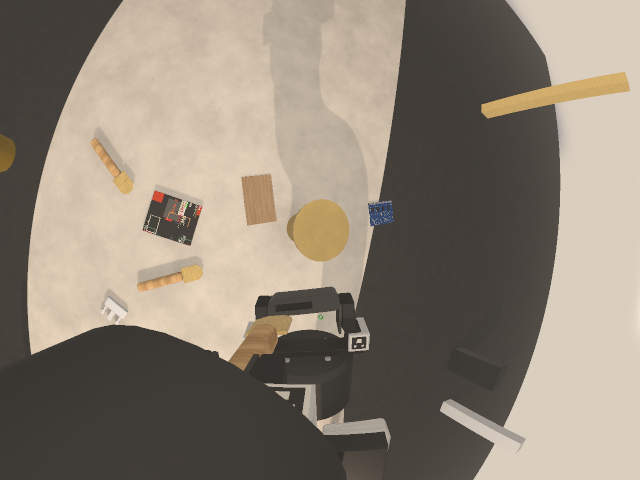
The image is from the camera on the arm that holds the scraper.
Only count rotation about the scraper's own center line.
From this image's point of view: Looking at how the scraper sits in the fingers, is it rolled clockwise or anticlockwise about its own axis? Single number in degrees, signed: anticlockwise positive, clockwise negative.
6

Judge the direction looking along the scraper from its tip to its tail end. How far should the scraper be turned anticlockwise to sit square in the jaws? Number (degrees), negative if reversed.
6

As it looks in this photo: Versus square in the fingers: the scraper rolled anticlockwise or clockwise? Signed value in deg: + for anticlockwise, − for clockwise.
6

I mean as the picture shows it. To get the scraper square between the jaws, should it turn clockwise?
Yes
